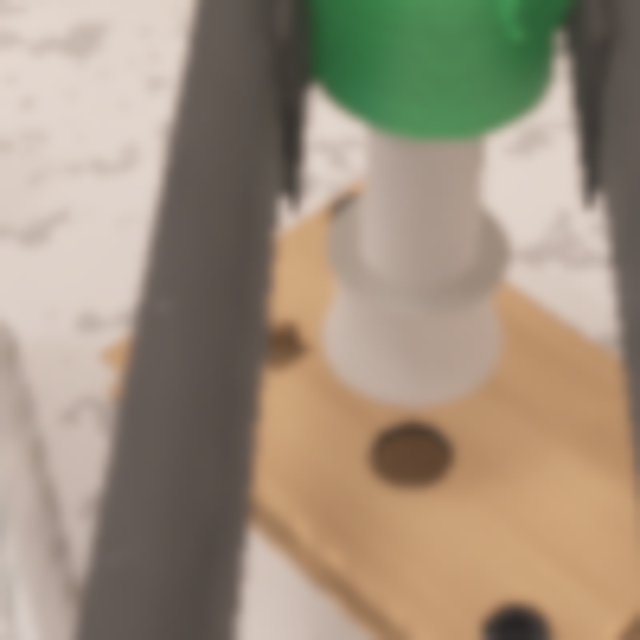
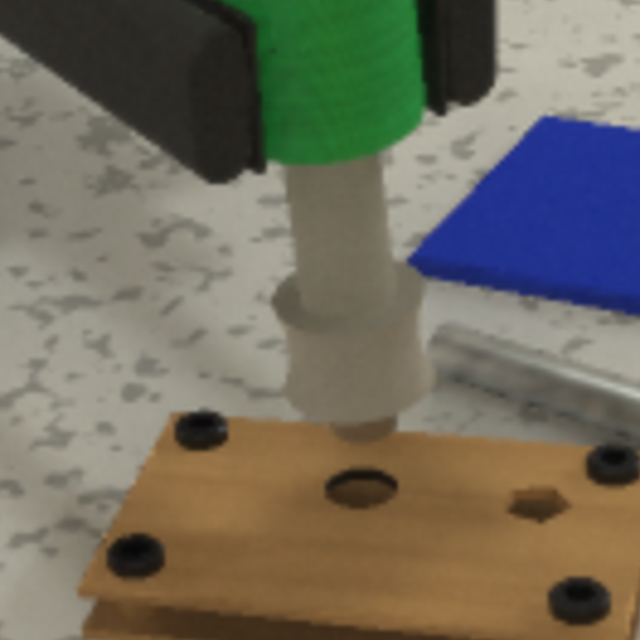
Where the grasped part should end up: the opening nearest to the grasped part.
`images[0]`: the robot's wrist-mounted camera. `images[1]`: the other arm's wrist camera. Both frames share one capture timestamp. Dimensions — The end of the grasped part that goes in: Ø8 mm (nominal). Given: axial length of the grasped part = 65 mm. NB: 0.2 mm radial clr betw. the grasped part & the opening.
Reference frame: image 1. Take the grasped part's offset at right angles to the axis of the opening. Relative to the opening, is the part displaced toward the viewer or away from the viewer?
Away from the viewer
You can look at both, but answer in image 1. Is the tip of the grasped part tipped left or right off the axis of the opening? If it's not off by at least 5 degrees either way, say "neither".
neither
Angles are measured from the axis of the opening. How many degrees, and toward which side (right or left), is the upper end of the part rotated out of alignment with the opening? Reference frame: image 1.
4° to the right
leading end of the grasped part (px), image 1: (409, 377)
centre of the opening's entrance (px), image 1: (411, 454)
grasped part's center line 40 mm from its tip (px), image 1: (432, 54)
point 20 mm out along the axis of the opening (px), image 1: (407, 314)
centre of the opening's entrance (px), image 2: (360, 488)
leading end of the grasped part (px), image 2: (364, 424)
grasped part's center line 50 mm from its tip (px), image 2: (314, 27)
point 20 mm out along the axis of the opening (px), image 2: (352, 340)
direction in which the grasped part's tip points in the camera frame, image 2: [0.14, 0.83, 0.53]
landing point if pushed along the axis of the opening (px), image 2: (368, 493)
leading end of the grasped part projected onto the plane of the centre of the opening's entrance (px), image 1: (411, 442)
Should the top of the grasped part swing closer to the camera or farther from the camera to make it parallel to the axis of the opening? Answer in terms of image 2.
farther
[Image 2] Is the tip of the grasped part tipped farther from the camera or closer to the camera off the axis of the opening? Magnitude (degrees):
farther, 2 degrees
